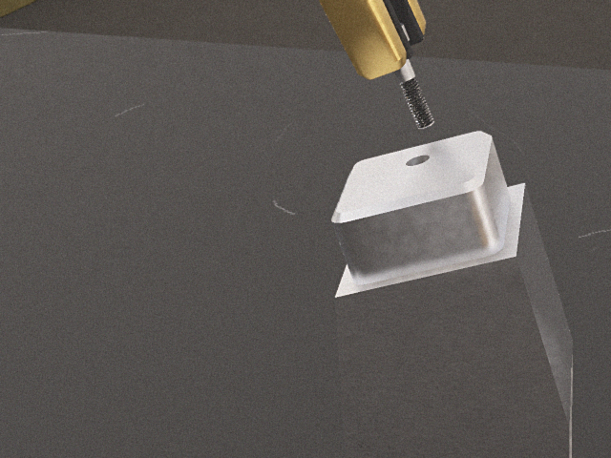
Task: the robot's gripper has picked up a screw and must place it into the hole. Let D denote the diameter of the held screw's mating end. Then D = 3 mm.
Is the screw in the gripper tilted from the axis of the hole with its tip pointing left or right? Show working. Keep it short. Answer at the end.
Tip at (426, 125)
10 mm back along its center line: (403, 70)
If it were straight, that would be at (408, 70)
The difference has a component of 4.8 px left
At about 6.17 px/mm, that's 4.8 / 6.17 = 0.8 mm
Its back end leans asin(0.8 / 10) = 5° that way, so its tip points right
Answer: Right
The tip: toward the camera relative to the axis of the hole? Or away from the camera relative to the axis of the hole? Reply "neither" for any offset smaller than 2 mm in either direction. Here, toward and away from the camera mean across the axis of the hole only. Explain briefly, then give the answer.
Tip at (426, 125), hole at (417, 160)
Gap along the axis ≈ 1.9 mm
Pushed straight in, it lands at (429, 135)
Its miss has a component of 19.6 px away from the camera
Scale that way ≈ 1.95 px/mm
Offset = 19.6 / 1.95 = 10.1 mm
Answer: Away
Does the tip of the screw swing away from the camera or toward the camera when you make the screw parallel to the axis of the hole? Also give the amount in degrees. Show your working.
Tip at (426, 125)
10 mm back along its center line: (403, 70)
If it were straight, that would be at (408, 70)
The difference has a component of 1.4 px away from the camera
At about 1.63 px/mm, that's 1.4 / 1.63 = 0.9 mm
Its back end leans asin(0.9 / 10) = 5° that way, so its tip points toward the camera
Answer: 5° away
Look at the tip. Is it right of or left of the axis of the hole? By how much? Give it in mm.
3.1 mm right
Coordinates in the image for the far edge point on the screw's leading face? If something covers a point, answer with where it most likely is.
(425, 123)
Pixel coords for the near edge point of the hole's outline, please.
(418, 164)
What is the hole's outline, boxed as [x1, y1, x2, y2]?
[405, 155, 429, 166]
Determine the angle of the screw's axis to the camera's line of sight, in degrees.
77
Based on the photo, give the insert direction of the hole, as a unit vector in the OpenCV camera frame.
[0.32, 0.88, 0.34]
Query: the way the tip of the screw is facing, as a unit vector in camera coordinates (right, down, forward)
[0.40, 0.88, 0.25]
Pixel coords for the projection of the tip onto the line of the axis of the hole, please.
(414, 150)
